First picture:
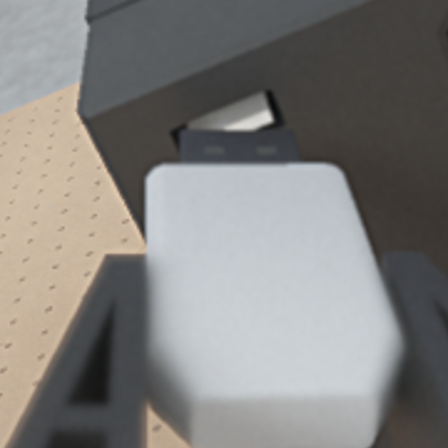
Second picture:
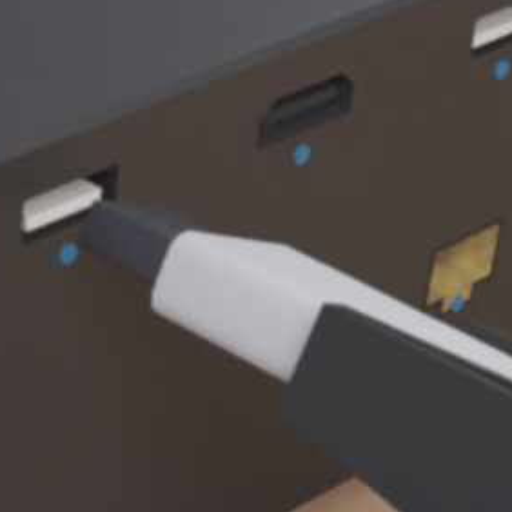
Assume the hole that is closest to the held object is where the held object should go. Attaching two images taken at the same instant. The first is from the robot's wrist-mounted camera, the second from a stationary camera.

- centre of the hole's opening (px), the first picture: (227, 128)
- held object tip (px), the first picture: (235, 148)
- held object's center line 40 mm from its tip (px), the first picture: (274, 366)
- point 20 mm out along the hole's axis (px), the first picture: (240, 215)
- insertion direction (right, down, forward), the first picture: [0.00, -0.41, 0.91]
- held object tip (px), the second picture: (122, 226)
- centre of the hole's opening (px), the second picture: (70, 204)
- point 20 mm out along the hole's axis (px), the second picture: (225, 292)
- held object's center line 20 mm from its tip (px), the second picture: (286, 310)
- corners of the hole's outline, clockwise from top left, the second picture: (24, 201), (119, 163), (114, 208), (21, 247)
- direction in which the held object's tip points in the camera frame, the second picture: [-0.69, -0.42, 0.58]
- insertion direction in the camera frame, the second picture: [-0.68, -0.45, 0.58]
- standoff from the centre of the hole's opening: 6.3 mm
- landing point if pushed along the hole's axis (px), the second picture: (75, 200)
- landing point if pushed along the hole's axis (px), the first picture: (231, 123)

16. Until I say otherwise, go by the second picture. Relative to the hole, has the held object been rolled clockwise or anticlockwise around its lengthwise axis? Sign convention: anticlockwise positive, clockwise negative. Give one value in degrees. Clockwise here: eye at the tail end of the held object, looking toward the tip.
-24.4

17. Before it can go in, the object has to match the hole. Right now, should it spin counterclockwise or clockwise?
counterclockwise

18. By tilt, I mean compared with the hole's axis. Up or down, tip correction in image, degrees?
Up 1.6°

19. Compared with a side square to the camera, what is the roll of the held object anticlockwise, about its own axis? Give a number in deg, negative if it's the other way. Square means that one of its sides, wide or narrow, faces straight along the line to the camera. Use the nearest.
11.3

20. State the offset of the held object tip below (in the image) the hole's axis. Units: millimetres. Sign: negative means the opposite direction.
-0.6

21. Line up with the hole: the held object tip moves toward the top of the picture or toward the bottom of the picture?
down
